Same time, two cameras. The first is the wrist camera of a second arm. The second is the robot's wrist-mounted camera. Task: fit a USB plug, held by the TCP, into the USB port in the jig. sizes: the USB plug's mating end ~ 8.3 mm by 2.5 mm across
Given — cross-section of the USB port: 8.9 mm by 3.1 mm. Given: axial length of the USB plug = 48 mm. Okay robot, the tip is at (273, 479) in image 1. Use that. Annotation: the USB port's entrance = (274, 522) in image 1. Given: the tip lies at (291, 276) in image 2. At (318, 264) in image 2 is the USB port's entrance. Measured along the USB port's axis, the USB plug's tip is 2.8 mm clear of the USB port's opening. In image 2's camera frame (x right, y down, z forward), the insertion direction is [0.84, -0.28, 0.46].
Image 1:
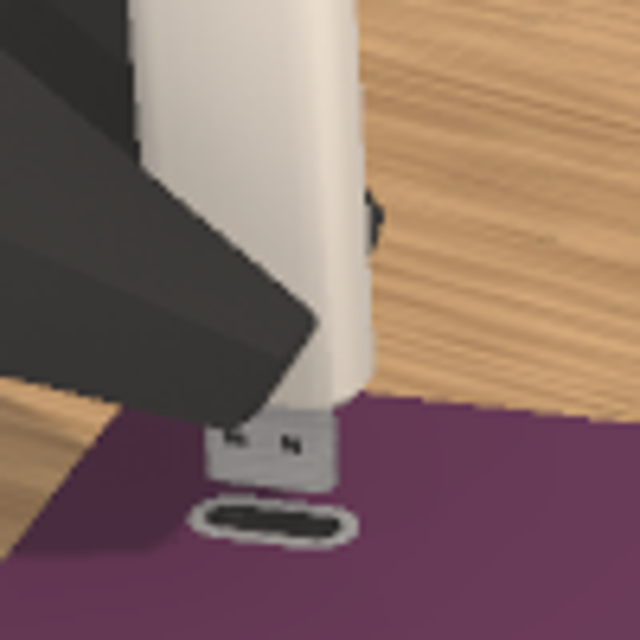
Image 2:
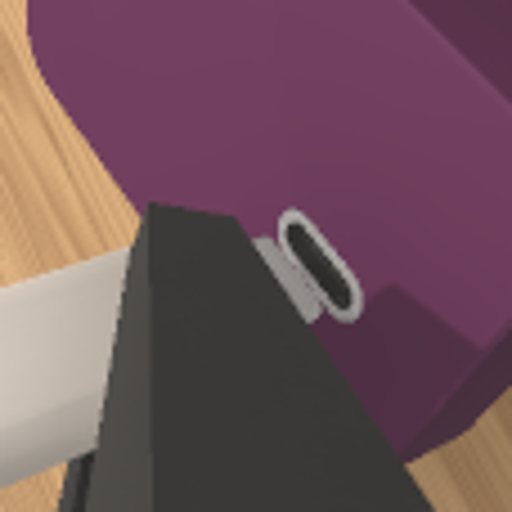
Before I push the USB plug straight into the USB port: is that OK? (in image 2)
Yes. It's lined up and straight, so slide it straight in.
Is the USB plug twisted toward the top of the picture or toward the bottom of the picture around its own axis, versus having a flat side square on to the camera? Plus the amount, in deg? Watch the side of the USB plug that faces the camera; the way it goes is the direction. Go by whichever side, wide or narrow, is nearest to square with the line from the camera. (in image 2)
26.5° up
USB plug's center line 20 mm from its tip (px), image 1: (253, 181)
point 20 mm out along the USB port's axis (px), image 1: (254, 226)
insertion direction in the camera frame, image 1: [0.07, 0.79, 0.61]
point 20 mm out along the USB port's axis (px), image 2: (112, 342)
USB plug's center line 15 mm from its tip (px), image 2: (136, 334)
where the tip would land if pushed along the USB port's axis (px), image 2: (317, 267)
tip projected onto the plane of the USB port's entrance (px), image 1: (275, 520)
